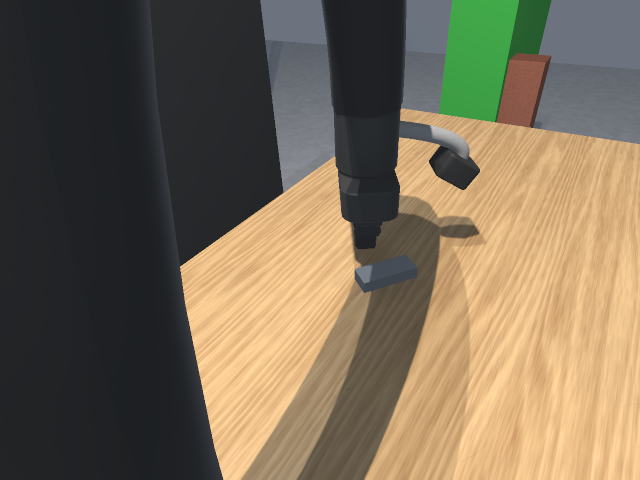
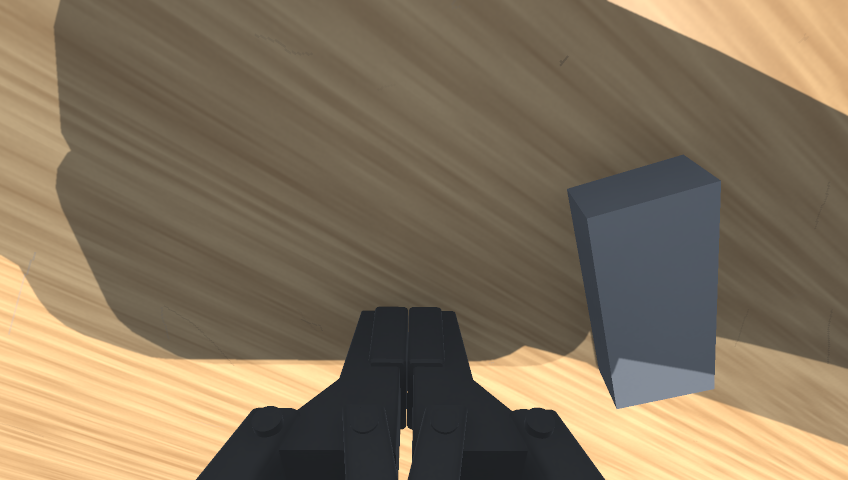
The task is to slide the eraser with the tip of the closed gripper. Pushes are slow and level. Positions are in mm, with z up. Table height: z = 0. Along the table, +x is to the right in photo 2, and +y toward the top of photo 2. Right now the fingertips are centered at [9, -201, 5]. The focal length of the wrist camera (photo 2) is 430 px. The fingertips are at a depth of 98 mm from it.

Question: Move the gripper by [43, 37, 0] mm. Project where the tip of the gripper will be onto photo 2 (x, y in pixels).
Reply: [636, 194]

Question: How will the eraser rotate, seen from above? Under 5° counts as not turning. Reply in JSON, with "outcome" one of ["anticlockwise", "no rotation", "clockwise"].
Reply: {"outcome": "clockwise"}
